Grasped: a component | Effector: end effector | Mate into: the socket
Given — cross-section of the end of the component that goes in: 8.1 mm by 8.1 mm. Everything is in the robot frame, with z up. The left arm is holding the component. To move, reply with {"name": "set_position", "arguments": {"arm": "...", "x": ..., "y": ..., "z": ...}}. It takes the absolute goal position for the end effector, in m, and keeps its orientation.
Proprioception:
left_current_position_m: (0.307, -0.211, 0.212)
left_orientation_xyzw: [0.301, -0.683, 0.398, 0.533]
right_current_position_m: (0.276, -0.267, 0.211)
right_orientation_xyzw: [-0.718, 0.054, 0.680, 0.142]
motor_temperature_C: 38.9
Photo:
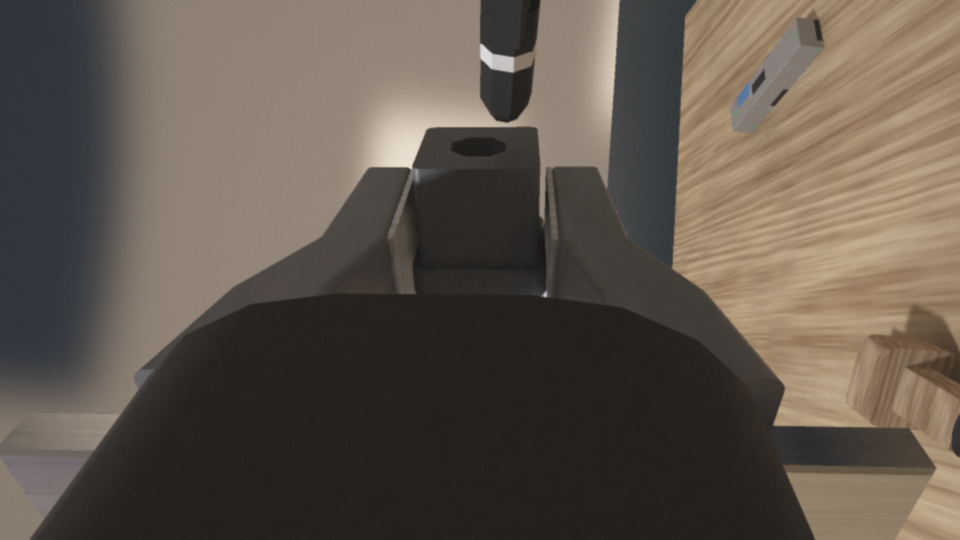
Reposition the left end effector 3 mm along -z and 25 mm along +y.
{"name": "set_position", "arguments": {"arm": "left", "x": 0.307, "y": -0.186, "z": 0.209}}
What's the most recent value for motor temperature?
38.9 C
